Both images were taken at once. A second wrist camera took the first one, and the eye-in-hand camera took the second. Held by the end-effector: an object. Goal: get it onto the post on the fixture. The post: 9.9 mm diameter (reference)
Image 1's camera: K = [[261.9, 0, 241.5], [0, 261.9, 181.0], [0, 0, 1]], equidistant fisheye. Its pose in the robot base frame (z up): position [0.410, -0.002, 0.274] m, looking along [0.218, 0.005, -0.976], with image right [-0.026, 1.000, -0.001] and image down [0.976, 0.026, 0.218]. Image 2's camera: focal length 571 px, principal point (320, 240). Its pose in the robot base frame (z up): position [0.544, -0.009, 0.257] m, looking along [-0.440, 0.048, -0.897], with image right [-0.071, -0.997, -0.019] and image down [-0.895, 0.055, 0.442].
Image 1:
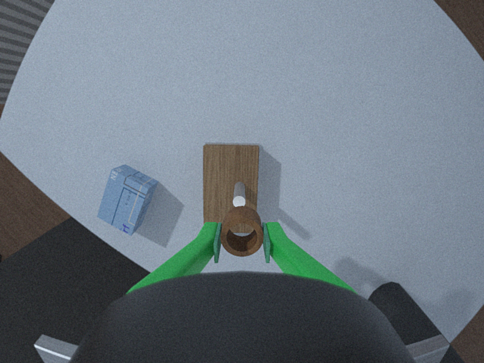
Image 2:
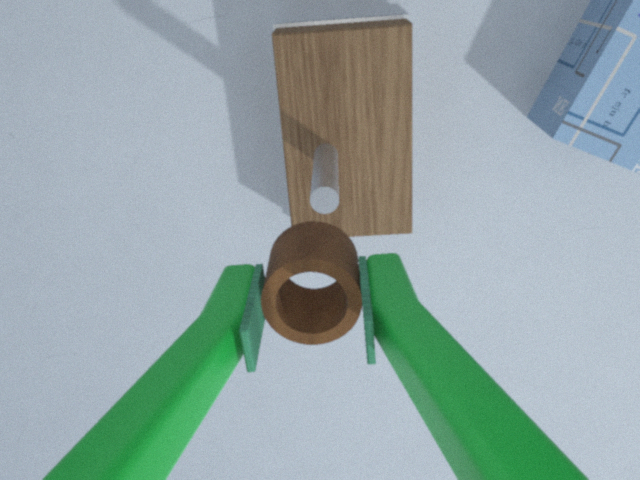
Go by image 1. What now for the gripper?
It's lined up and straight, so guide it straight on.
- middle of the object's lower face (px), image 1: (242, 223)
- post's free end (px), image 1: (239, 202)
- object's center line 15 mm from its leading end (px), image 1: (242, 233)
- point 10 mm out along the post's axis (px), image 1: (239, 205)
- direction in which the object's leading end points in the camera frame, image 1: [0.00, -0.22, 0.98]
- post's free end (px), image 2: (324, 200)
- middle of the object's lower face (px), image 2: (313, 261)
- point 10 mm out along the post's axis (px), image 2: (324, 212)
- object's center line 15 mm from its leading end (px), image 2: (312, 290)
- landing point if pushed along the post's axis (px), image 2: (317, 199)
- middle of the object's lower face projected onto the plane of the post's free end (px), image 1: (242, 202)
